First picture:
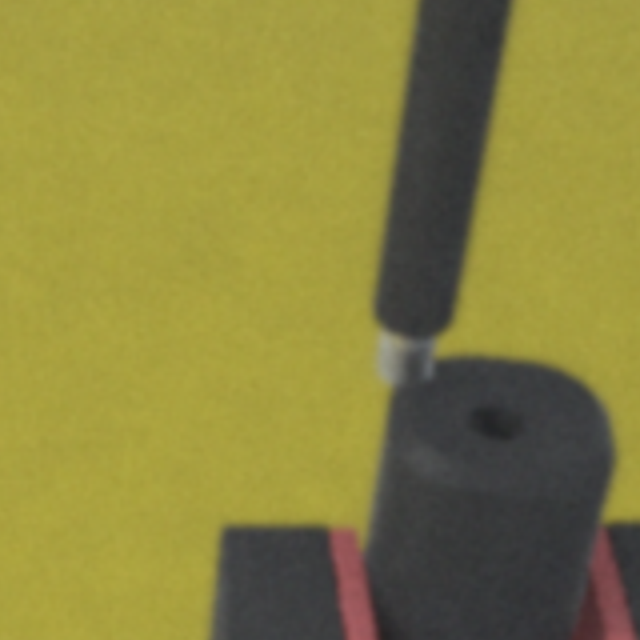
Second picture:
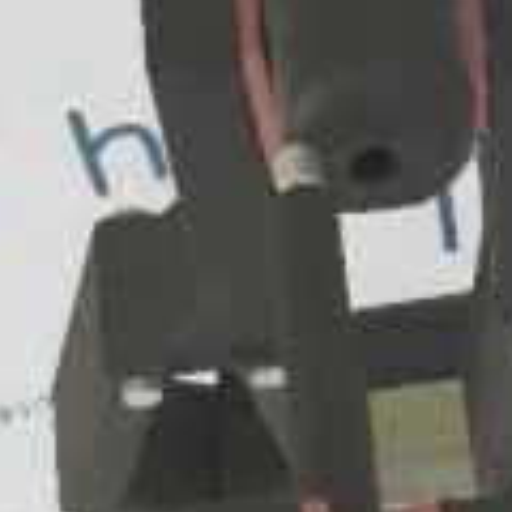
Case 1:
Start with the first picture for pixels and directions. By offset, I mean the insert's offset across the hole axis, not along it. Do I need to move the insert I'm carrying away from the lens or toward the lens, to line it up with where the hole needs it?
I need to move it toward the lens.

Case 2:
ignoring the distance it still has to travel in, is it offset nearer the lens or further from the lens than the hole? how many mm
further from the lens, 3 mm

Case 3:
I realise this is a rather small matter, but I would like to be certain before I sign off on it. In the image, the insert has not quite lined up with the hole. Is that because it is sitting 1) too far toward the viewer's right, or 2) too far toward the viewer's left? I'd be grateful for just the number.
2

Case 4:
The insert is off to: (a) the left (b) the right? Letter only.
a

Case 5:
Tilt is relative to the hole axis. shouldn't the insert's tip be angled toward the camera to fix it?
yes

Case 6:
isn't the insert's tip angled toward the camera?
no

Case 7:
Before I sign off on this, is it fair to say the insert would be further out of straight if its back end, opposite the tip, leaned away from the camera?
No
